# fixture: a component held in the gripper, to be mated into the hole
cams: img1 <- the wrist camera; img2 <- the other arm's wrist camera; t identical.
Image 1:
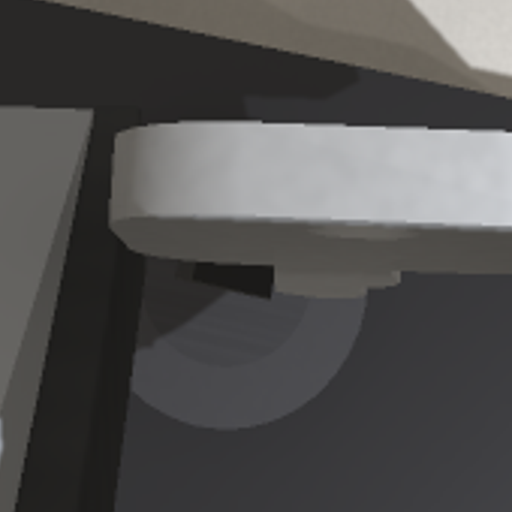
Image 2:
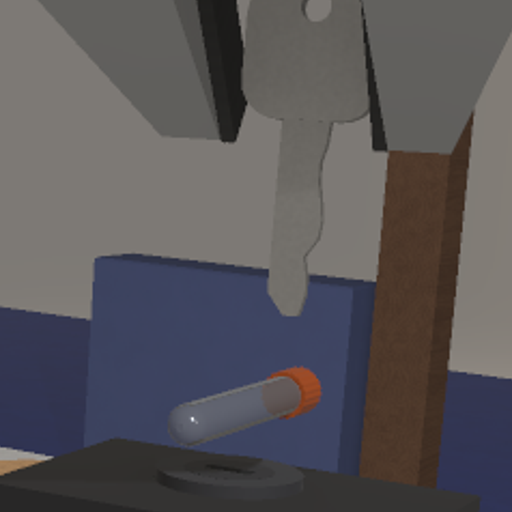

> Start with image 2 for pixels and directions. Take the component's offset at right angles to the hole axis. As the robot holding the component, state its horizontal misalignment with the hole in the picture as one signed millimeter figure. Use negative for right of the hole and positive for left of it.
-6.8 mm
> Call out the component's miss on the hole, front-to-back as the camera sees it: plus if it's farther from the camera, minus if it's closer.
-1.9 mm
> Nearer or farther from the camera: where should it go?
farther
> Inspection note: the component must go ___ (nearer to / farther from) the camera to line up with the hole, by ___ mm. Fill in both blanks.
Farther from, 1.9 mm
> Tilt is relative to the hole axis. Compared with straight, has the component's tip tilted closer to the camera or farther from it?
Closer to the camera.
